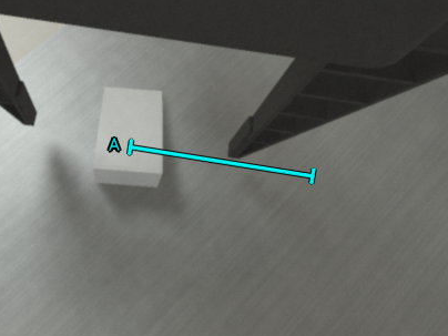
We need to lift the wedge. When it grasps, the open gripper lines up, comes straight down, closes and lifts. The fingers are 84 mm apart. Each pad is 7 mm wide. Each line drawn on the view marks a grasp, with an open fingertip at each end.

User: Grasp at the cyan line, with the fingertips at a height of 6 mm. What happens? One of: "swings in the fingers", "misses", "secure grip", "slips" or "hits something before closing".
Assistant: hits something before closing
